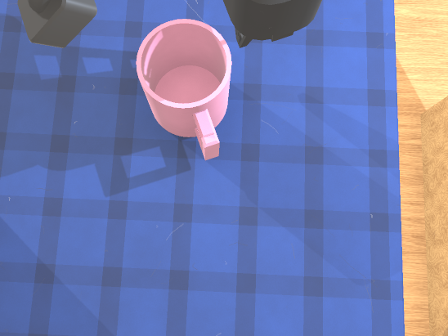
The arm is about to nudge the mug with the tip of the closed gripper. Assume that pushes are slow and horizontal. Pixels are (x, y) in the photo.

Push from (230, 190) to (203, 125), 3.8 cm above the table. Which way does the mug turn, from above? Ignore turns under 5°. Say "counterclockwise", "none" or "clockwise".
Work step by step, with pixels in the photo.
In the photo, it goes mostly up.
The center of mass is at (189, 92).
The push's line passes through the center of mass.
Pushing up, through the center of mass, slides it with almost no turn.
Answer: none
